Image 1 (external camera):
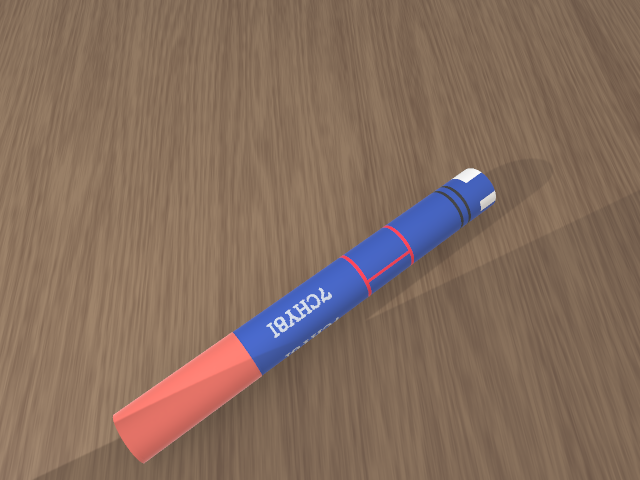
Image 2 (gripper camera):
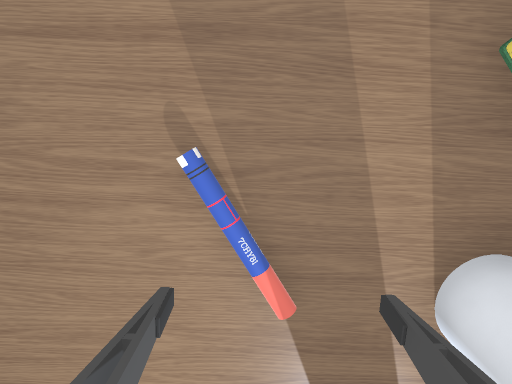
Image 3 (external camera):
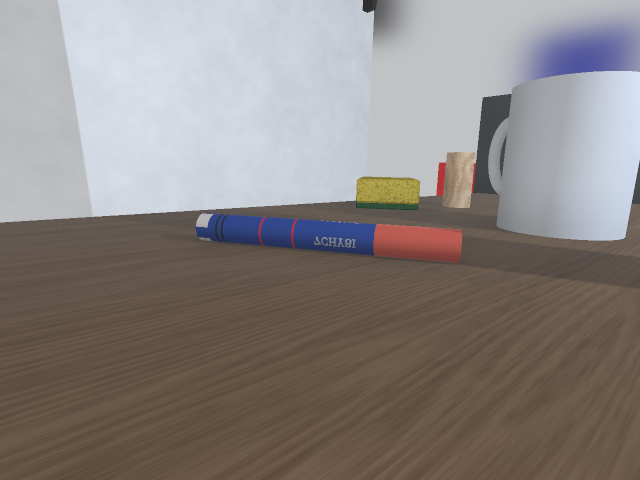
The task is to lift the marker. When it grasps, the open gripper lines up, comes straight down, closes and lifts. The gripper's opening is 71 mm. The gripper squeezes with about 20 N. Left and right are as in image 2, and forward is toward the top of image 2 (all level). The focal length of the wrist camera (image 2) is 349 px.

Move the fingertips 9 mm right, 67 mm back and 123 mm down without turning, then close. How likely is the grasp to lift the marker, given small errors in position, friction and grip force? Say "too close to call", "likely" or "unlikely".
unlikely

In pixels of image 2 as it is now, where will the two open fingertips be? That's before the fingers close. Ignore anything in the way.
(229, 295) and (326, 298)

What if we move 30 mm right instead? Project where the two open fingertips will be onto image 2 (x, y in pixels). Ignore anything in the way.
(262, 296) and (467, 302)

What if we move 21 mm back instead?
(177, 349) and (375, 355)

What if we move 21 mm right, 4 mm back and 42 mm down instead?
(241, 257) and (393, 262)
